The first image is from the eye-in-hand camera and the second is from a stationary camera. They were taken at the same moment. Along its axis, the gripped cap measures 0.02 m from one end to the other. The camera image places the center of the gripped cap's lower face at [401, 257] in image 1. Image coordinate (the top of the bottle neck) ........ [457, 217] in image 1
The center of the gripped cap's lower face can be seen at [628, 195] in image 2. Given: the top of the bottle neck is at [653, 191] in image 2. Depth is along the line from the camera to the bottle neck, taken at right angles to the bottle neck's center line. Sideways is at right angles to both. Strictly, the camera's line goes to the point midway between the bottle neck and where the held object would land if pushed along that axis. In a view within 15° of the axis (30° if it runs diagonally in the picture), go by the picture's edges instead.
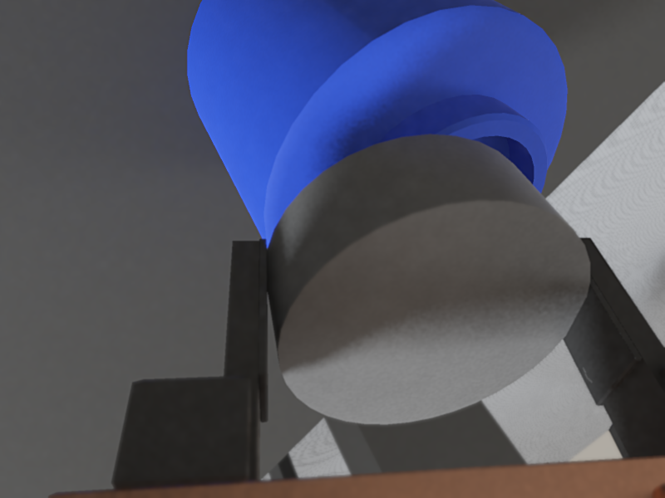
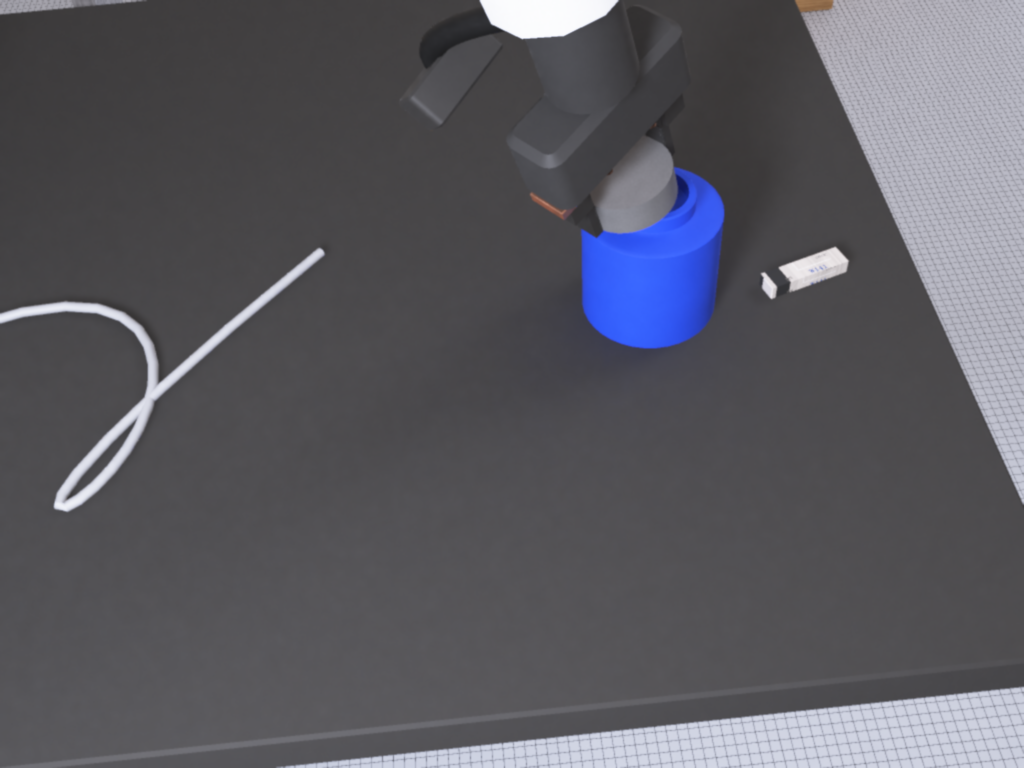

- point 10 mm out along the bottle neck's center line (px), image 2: [653, 177]
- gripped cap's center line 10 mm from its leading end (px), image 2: [625, 183]
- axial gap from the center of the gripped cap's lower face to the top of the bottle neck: 8.3 mm
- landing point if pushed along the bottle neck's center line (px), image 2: [628, 207]
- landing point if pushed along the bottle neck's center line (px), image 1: [381, 231]
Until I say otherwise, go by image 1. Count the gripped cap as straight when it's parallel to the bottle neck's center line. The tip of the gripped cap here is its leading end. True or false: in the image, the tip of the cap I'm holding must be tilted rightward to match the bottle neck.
False
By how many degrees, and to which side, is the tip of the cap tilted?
8° to the right
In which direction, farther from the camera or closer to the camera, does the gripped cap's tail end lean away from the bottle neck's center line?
closer
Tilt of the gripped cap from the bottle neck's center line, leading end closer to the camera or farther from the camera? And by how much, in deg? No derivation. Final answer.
10° farther
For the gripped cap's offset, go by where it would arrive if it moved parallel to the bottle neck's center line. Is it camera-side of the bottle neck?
Yes.
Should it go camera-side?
No.
